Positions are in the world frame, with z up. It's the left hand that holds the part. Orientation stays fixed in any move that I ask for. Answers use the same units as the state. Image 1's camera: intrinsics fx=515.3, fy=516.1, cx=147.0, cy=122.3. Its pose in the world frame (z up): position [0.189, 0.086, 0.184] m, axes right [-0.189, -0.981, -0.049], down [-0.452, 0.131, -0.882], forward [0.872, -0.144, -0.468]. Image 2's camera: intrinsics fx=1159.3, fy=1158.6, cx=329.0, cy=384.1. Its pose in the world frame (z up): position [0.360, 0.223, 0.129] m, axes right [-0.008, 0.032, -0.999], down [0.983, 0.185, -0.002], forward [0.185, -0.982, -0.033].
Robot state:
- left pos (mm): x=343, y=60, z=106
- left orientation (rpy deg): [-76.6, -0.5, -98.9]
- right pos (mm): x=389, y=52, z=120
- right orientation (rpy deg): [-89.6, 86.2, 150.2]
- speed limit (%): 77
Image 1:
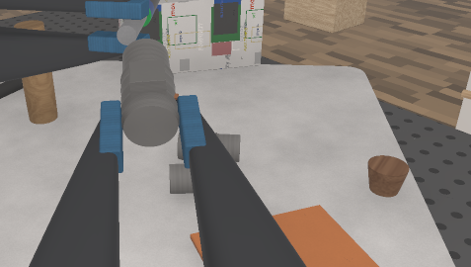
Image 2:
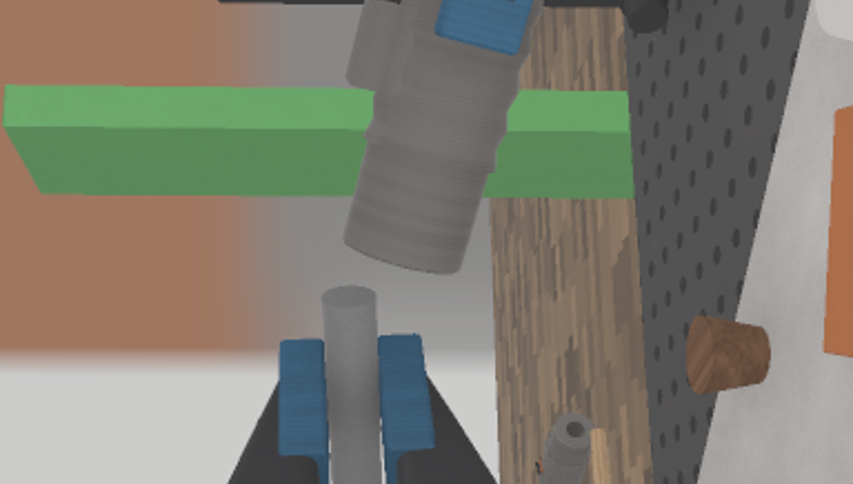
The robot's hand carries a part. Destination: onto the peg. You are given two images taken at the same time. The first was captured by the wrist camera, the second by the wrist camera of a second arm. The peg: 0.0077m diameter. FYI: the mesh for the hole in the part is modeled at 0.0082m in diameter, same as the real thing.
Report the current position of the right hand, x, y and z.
x=389, y=52, z=120
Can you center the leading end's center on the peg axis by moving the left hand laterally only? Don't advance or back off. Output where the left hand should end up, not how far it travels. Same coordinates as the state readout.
x=346, y=67, z=114
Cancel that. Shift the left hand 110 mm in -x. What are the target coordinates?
x=233, y=60, z=106
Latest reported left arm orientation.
[-76.6, -0.5, -98.9]
